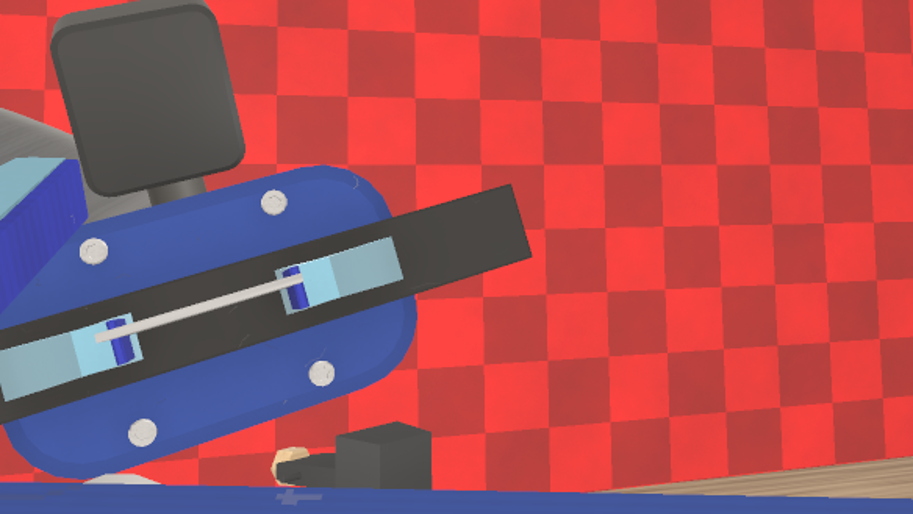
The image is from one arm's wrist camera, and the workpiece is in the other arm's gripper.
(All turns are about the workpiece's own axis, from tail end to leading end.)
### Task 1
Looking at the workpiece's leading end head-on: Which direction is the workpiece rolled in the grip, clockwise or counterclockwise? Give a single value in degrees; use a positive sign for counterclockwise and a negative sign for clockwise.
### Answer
0
